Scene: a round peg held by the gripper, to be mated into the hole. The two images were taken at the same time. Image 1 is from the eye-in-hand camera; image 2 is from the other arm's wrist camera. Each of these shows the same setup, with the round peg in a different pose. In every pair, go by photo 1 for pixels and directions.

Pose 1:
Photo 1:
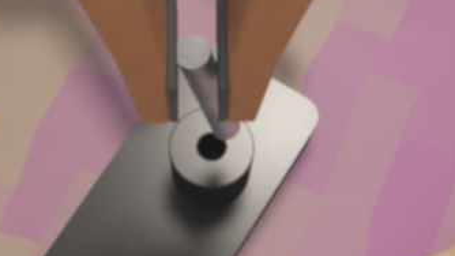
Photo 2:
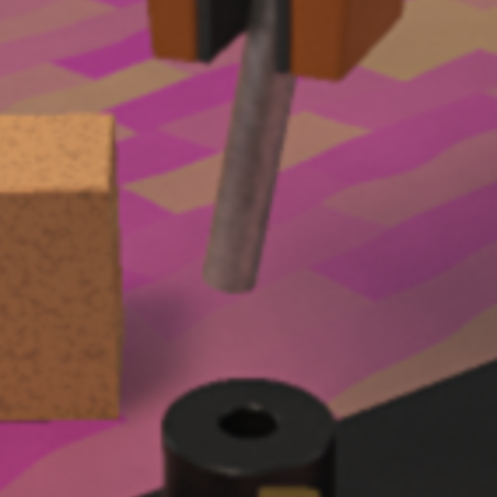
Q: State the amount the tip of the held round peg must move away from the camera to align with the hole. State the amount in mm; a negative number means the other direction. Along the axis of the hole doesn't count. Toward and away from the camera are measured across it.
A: 1.4
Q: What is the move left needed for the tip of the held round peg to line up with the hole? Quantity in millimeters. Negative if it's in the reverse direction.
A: 3.1
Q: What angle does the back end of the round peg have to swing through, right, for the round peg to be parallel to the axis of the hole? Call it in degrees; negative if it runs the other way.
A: 10
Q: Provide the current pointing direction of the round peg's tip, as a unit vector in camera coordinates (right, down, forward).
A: [0.15, 0.23, 0.96]

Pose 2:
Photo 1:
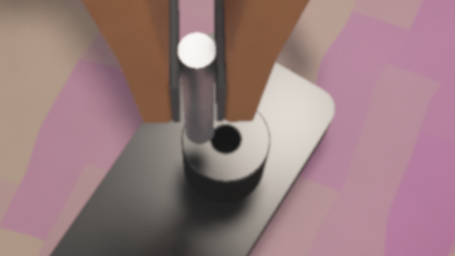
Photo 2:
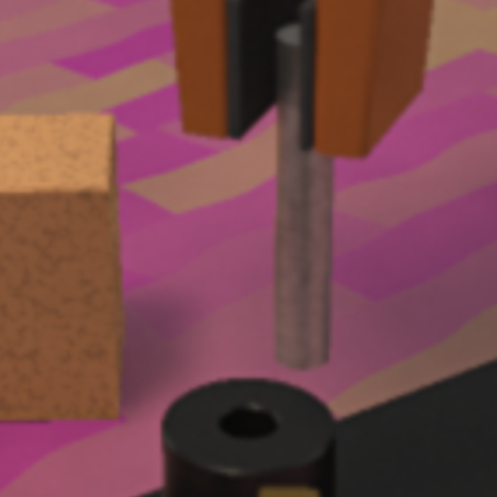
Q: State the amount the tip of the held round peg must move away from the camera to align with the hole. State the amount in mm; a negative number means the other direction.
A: 1.9
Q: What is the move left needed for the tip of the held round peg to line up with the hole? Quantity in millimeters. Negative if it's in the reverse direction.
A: -6.1
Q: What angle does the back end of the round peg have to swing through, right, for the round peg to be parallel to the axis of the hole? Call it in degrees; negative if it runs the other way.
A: 0
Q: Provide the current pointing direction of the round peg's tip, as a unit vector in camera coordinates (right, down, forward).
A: [-0.01, 0.26, 0.97]

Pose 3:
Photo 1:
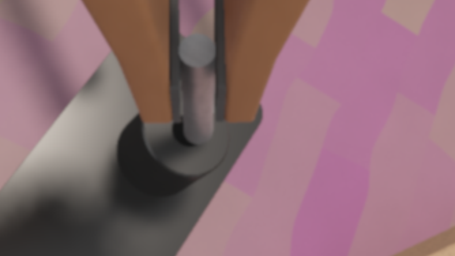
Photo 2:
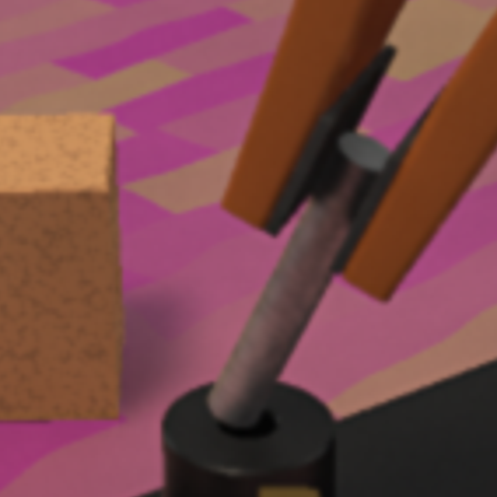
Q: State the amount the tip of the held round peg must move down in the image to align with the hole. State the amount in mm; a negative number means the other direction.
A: -0.2
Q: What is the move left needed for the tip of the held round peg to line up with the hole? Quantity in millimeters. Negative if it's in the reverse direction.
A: 2.1
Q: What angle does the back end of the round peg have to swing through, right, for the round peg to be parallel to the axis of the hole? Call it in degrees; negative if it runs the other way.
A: 24
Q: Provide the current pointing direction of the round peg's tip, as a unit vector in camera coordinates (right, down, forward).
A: [-0.02, 0.26, 0.97]

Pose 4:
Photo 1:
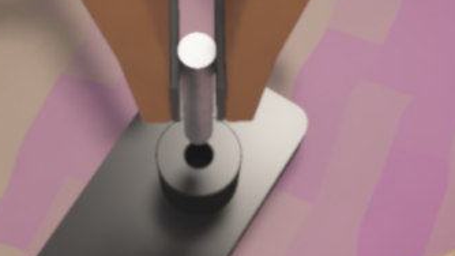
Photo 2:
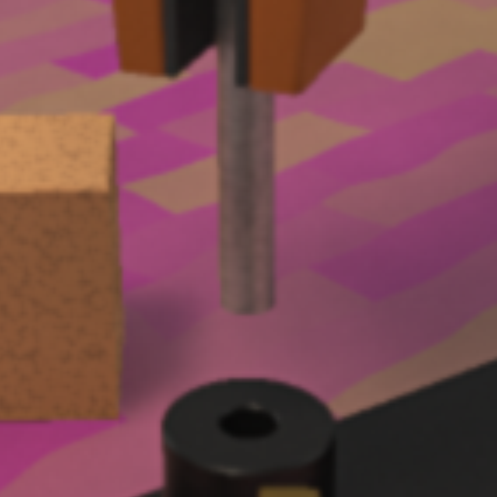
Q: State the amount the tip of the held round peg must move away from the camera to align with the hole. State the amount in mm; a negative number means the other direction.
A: 0.0
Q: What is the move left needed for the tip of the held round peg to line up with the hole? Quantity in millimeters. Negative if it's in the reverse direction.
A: 0.0
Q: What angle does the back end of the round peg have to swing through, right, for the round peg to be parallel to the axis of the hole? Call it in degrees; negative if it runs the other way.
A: 0
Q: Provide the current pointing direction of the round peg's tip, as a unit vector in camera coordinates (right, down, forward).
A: [-0.02, 0.26, 0.97]
